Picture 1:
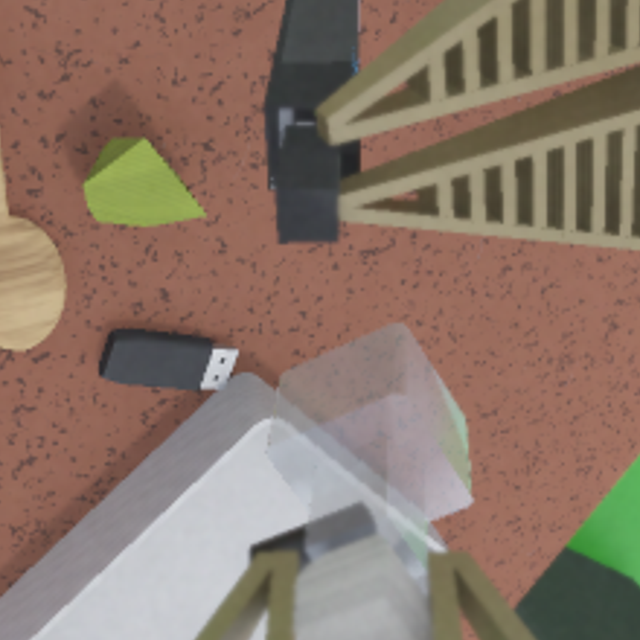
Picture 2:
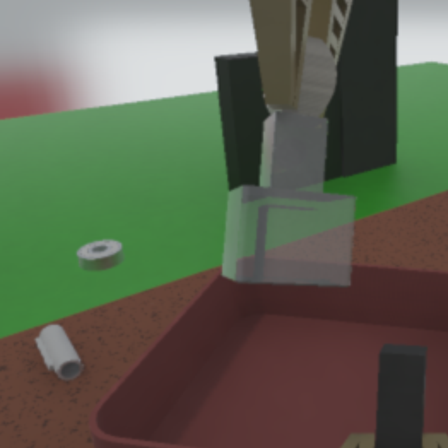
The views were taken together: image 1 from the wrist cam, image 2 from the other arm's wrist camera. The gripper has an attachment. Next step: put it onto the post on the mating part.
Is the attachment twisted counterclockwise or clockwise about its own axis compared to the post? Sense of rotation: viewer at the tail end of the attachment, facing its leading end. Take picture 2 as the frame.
Counterclockwise
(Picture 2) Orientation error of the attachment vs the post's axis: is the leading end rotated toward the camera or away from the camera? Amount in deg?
Toward, 3 degrees
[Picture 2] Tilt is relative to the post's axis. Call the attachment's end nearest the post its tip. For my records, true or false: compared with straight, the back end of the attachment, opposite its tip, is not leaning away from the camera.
False
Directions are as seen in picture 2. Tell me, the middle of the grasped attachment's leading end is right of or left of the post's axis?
Left
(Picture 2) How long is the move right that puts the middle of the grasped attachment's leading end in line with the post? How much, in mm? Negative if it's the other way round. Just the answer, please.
+22
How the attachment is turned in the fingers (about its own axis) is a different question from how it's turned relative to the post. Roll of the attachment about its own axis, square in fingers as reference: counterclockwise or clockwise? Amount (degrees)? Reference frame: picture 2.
Counterclockwise, 29 degrees
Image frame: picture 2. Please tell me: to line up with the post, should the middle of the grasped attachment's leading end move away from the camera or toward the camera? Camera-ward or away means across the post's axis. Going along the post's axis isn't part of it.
Away
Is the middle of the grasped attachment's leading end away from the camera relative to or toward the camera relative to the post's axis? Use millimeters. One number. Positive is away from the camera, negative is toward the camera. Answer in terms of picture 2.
-5
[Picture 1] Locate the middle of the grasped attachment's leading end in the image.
(373, 398)
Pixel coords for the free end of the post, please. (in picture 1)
(307, 216)
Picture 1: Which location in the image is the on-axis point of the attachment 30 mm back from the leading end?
(365, 574)
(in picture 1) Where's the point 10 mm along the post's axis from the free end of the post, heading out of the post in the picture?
(303, 254)
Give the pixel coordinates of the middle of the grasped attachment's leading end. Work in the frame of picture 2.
(283, 281)
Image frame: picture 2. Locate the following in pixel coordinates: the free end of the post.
(404, 349)
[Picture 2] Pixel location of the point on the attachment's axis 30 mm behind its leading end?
(296, 110)
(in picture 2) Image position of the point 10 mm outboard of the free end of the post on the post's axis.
(406, 294)
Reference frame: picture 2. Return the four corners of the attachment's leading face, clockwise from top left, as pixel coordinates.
(220, 275), (320, 279), (352, 287), (236, 283)
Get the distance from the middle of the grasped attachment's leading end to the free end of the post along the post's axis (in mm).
12 mm
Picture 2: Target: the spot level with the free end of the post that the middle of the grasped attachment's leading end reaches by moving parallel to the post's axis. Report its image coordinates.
(280, 351)
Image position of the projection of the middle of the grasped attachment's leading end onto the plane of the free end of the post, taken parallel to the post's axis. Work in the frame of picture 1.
(372, 345)
